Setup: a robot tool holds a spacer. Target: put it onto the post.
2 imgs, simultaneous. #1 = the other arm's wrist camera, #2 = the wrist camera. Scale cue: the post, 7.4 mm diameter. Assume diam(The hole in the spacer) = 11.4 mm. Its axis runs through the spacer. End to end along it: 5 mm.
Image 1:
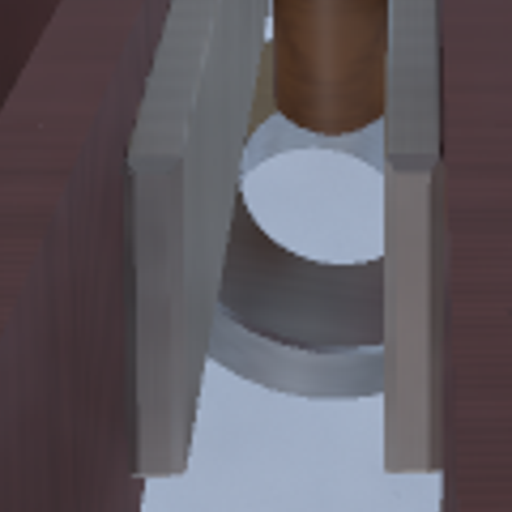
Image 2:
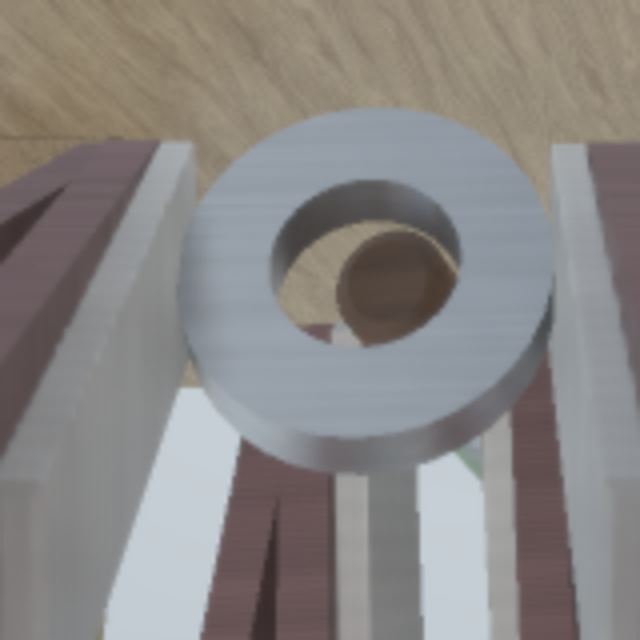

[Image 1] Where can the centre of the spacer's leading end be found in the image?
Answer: [334, 179]

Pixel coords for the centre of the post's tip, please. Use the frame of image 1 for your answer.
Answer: [335, 107]

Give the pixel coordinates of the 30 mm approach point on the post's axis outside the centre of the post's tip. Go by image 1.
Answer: [340, 489]

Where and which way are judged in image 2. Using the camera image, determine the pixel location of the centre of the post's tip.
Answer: [387, 280]

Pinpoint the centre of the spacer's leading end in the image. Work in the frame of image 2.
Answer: [371, 302]

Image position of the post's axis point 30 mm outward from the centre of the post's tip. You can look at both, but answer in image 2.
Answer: [222, 79]

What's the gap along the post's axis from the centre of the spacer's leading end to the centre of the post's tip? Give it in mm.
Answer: 3.2 mm

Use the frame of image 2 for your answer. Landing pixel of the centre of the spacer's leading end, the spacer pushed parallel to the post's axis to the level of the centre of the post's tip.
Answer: [386, 319]

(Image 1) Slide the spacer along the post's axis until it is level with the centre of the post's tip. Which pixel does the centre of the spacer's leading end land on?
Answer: [333, 134]

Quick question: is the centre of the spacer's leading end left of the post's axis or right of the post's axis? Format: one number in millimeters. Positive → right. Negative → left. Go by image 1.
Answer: -0.1

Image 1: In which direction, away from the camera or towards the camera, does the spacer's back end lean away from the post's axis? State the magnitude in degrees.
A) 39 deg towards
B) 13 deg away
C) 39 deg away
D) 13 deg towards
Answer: B

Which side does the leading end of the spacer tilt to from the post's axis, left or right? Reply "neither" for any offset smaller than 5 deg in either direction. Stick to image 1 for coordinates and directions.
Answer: right

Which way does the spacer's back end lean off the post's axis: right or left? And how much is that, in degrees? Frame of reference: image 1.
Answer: 11 deg left

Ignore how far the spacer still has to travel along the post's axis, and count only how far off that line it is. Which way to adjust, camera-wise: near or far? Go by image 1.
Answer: Far.

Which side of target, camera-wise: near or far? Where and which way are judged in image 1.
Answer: Near.

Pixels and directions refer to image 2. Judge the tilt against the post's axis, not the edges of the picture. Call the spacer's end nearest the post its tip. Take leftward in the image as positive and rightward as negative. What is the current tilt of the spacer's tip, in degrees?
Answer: 11°

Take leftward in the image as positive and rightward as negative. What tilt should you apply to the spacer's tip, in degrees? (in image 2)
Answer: -11°
